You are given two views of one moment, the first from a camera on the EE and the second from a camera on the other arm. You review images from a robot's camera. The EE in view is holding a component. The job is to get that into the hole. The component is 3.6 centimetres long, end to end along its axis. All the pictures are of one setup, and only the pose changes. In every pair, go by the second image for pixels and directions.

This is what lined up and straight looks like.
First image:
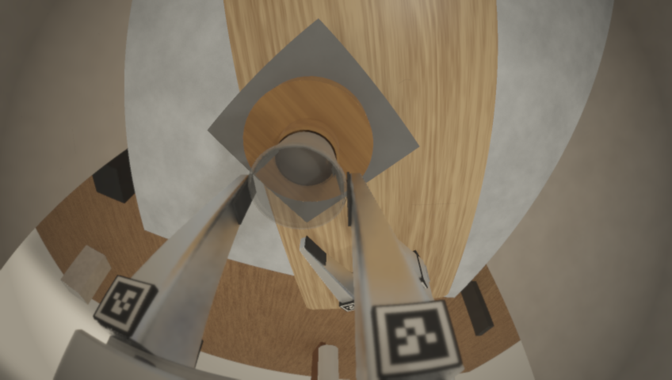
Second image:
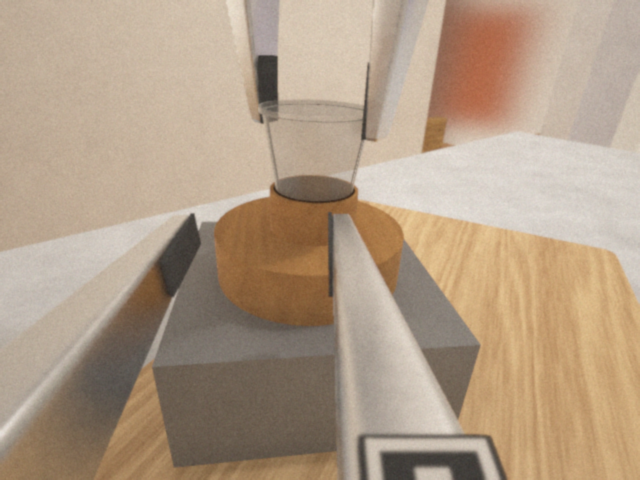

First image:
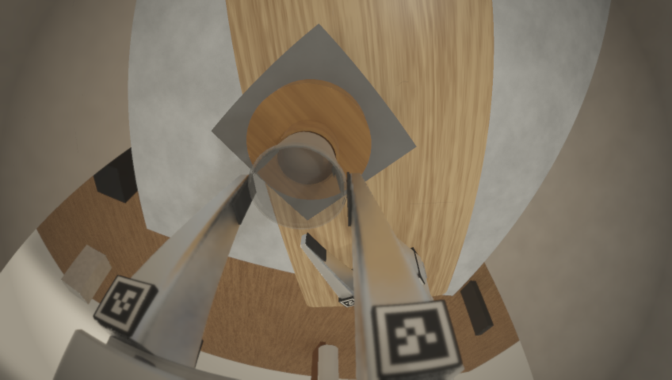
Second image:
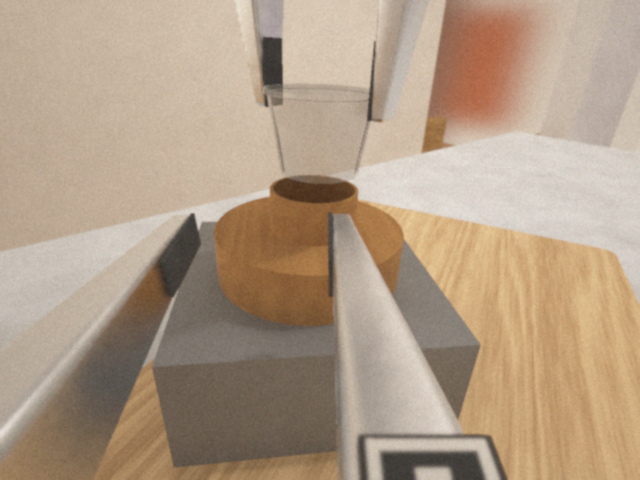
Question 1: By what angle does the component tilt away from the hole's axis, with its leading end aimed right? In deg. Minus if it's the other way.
0.0
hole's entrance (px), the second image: (314, 188)
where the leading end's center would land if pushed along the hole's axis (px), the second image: (318, 186)
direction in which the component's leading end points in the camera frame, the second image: [-0.04, 0.89, 0.45]

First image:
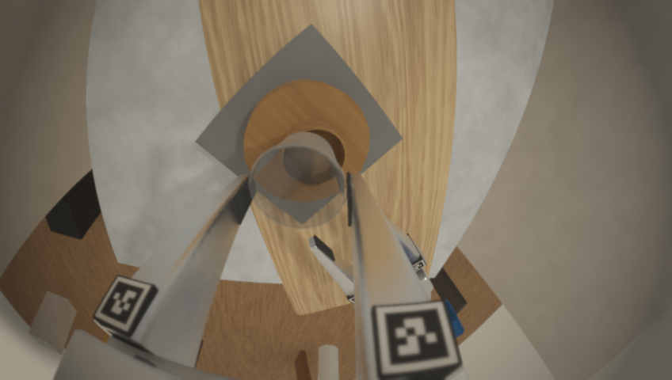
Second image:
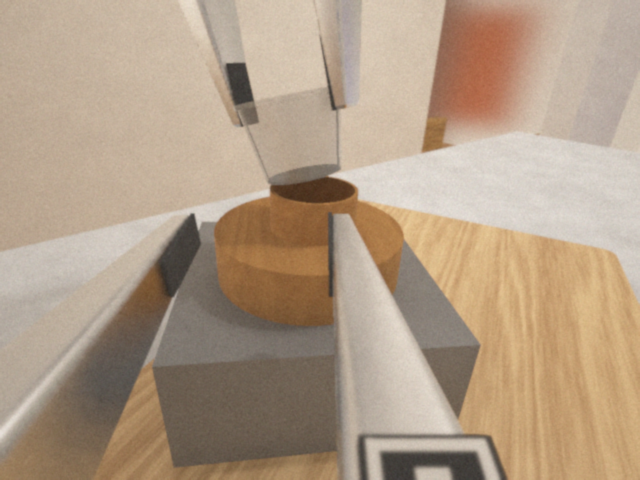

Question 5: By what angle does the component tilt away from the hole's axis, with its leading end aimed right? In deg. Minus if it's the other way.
12.7
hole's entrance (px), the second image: (314, 188)
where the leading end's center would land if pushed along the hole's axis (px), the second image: (303, 184)
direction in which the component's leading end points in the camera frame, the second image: [0.18, 0.92, 0.34]

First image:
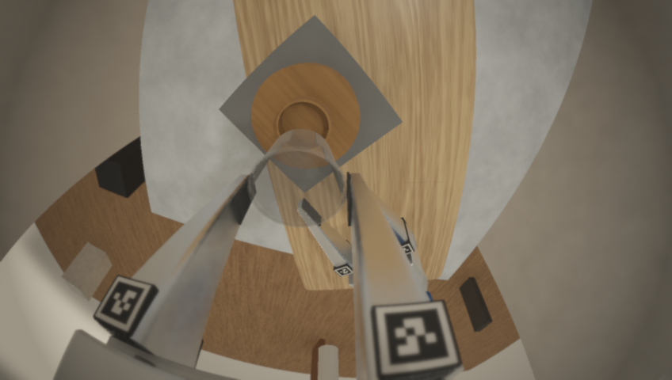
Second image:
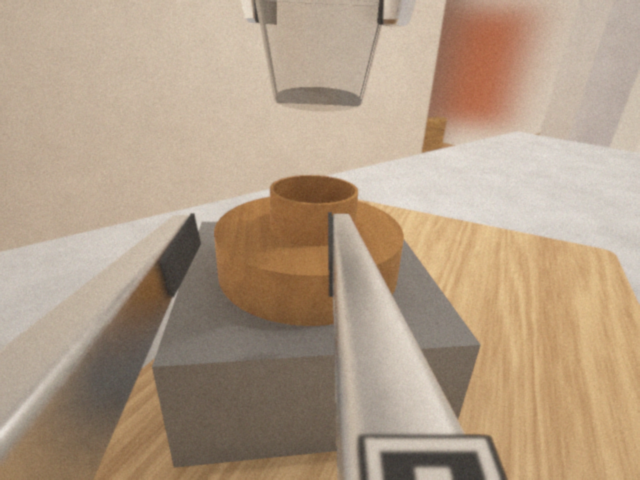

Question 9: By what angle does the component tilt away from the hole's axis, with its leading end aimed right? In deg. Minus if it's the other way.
0.0
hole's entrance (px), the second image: (314, 188)
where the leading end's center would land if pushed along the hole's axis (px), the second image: (314, 193)
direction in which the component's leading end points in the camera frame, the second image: [-0.04, 0.83, 0.56]
